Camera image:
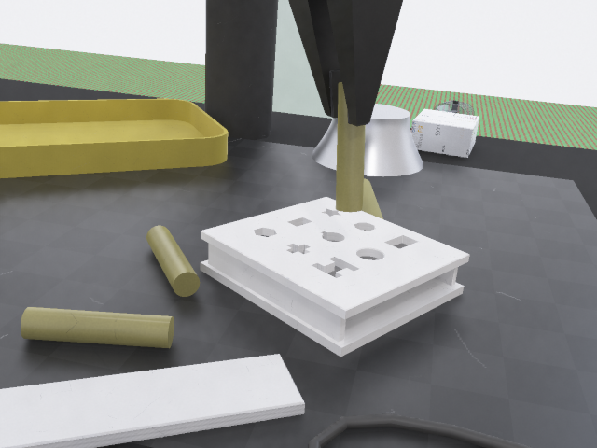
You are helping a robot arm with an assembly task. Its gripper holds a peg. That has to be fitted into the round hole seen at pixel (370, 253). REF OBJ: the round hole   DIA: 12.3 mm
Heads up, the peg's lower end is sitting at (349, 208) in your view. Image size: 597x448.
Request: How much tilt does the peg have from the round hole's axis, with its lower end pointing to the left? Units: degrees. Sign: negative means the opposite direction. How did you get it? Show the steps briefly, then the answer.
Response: Lower end at (349, 208)
30 mm back along its center line: (351, 140)
If it were straight, that would be at (356, 142)
The difference has a component of 5.4 px to the left
At about 2.37 px/mm, that's 5.4 / 2.37 = 2.3 mm
Its back end leans asin(2.3 / 30) = 4° that way, so its lower end points to the right
Answer: -4
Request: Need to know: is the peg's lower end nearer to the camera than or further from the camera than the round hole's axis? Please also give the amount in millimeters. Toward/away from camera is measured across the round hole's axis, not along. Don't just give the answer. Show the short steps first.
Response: Lower end at (349, 208), round hole at (370, 253)
Gap along the axis ≈ 19.1 mm
Pushed straight in, it lands at (344, 248)
Its miss has a component of 2.2 px further from the camera
Scale that way ≈ 0.91 px/mm
Offset = 2.2 / 0.91 = 2.4 mm
Answer: further, 2.4 mm
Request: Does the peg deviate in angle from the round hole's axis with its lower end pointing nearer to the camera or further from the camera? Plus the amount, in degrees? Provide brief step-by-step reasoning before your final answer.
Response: Lower end at (349, 208)
30 mm back along its center line: (351, 140)
If it were straight, that would be at (356, 142)
The difference has a component of 2.0 px further from the camera
At about 0.59 px/mm, that's 2.0 / 0.59 = 3.4 mm
Its back end leans asin(3.4 / 30) = 7° that way, so its lower end points nearer to the camera
Answer: nearer, 7°
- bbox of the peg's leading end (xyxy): [335, 205, 362, 212]
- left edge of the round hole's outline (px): (356, 252)
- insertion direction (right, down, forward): [-0.07, 0.92, 0.38]
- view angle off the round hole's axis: 66°
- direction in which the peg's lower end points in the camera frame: [-0.01, 0.96, 0.26]
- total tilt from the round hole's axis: 8°
